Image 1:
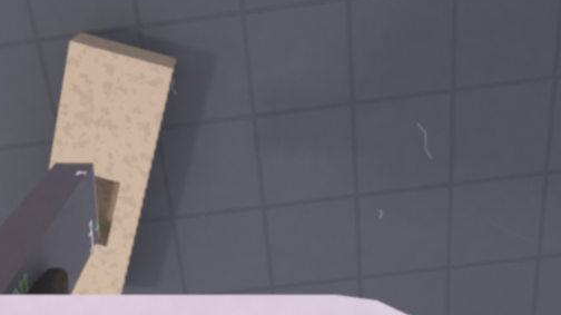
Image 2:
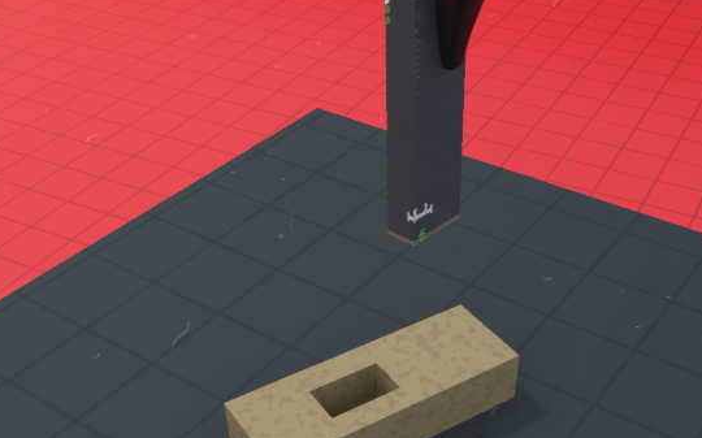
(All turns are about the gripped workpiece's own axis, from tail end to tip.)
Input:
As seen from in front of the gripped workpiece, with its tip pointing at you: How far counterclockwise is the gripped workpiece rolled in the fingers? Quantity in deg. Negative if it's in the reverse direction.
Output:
0
